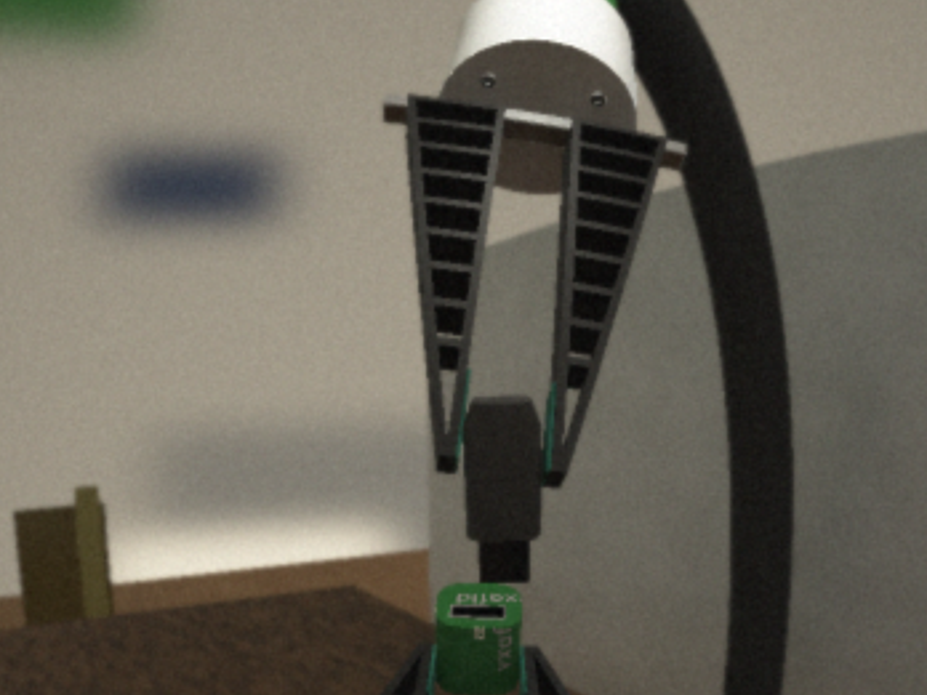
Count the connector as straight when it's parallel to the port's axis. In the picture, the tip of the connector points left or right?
right
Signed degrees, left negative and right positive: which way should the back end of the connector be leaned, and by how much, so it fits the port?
+2°
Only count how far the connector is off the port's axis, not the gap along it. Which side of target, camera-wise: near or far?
Far.
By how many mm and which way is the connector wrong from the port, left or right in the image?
6.1 mm right
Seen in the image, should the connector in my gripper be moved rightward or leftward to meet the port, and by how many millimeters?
Leftward, 6.1 mm
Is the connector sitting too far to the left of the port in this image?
No
